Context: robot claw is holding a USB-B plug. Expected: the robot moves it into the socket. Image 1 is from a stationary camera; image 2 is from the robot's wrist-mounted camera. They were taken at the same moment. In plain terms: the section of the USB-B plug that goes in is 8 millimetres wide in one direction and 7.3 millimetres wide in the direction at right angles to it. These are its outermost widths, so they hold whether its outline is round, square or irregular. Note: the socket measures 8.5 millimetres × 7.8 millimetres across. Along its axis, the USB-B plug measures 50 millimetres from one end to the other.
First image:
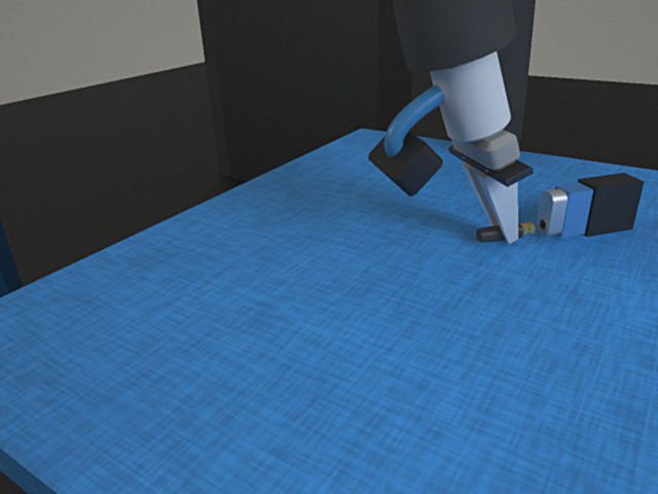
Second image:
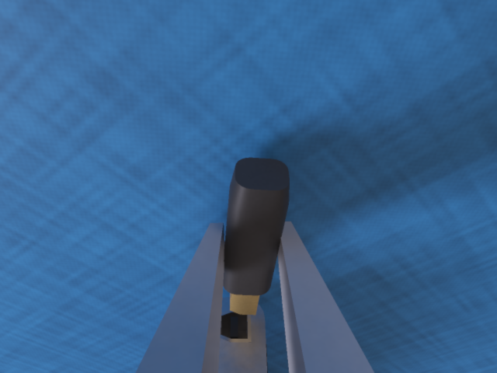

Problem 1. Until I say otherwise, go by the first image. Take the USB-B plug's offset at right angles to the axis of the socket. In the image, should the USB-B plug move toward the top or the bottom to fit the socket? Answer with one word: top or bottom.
top
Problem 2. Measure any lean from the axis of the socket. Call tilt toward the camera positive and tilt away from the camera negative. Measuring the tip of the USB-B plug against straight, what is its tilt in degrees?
+4.1°
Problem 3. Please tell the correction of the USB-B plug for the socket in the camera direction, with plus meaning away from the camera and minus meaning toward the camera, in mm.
-3.6 mm
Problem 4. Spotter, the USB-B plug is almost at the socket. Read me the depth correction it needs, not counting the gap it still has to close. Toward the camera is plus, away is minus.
+3.6 mm
